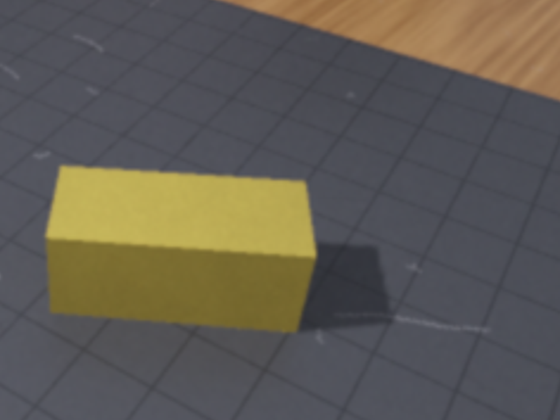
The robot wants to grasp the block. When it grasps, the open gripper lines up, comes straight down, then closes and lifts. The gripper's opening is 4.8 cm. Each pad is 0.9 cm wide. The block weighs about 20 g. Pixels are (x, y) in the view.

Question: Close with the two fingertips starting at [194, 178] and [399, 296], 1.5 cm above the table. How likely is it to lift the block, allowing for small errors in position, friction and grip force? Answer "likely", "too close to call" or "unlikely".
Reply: unlikely
